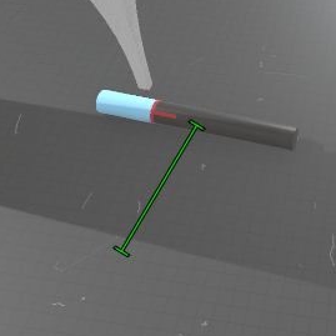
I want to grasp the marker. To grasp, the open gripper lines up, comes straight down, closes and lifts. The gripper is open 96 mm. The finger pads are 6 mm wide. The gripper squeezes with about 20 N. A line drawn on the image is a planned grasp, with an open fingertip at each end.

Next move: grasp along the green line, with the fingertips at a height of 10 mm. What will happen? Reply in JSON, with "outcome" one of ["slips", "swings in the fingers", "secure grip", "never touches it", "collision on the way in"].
{"outcome": "collision on the way in"}
